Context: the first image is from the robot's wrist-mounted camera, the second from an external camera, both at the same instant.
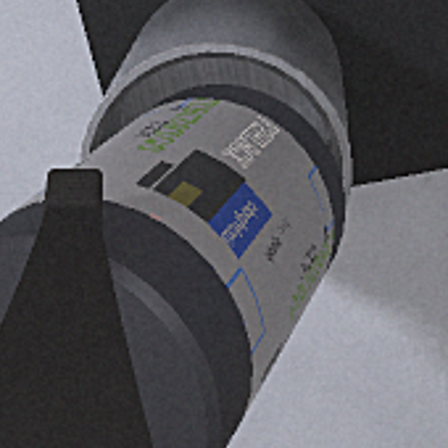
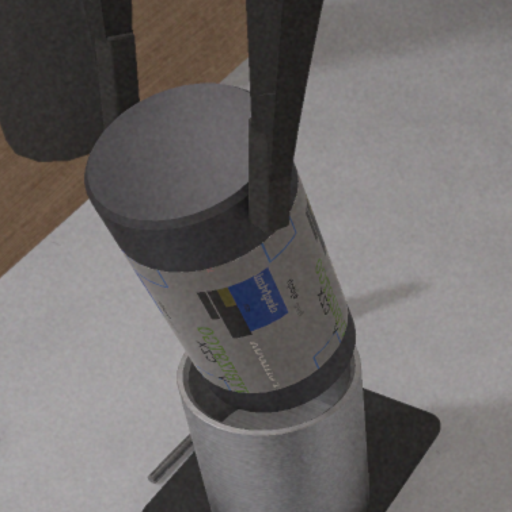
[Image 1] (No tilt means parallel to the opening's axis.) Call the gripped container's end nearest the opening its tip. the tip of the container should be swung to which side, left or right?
left

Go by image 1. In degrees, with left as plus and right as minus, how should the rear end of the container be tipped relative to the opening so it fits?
-14°

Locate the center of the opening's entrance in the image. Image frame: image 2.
(269, 367)

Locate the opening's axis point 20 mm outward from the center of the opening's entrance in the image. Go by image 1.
(206, 210)

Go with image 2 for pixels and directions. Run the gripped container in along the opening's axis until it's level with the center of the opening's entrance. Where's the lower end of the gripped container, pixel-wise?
(282, 364)

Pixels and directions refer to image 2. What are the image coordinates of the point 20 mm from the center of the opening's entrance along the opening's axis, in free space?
(263, 332)

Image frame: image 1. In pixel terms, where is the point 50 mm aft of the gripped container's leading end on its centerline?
(161, 278)

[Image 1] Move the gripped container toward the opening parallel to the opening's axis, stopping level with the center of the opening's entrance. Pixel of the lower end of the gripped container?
(228, 191)

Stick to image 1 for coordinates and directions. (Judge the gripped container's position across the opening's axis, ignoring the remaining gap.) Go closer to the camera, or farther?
Closer.

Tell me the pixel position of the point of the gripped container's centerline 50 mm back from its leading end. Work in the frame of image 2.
(239, 268)

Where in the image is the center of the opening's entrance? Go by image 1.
(212, 182)

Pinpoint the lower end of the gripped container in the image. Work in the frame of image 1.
(226, 203)

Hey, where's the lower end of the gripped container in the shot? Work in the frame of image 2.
(279, 349)
